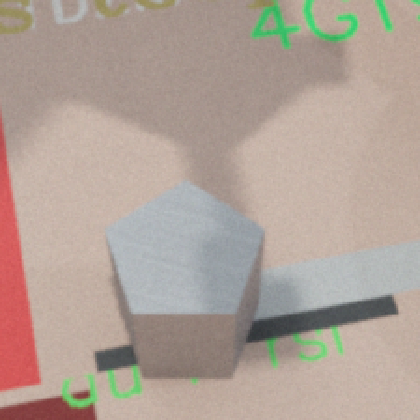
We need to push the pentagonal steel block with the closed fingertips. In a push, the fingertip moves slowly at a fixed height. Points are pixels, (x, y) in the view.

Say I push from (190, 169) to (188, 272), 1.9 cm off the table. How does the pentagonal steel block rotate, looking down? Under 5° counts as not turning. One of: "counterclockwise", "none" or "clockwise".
none
